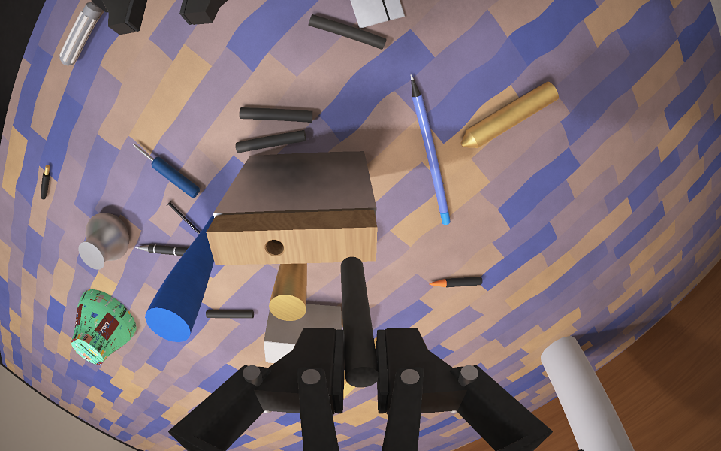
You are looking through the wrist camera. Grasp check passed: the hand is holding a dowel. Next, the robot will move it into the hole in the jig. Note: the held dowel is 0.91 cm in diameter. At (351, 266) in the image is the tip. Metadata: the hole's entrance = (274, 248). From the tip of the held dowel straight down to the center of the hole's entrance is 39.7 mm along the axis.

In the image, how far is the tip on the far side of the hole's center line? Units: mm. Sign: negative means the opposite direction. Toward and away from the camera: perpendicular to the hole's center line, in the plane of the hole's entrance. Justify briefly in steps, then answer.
Tip at (351, 266), hole at (274, 248)
Gap along the axis ≈ 39.7 mm
Pushed straight in, it lands at (348, 216)
Its miss has a component of 40.1 px towards the camera
Scale that way ≈ 1.63 px/mm
Offset = 40.1 / 1.63 = 24.6 mm
Answer: -24.6

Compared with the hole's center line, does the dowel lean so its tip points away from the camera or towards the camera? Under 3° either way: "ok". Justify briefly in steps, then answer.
If it were straight, the dowel would be seen about 39° from end-on
It's seen about 32° from end-on
Its tail end leans 39 - 32 = 7° towards the camera, so its tip points away from the camera
Answer: Away
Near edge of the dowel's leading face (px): (353, 256)
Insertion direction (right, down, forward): [-0.06, -0.52, 0.85]
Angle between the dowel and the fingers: 8°
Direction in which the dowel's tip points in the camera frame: [-0.07, -0.43, 0.90]
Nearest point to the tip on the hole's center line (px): (262, 300)
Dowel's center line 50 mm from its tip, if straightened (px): (359, 371)
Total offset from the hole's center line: 43.6 mm
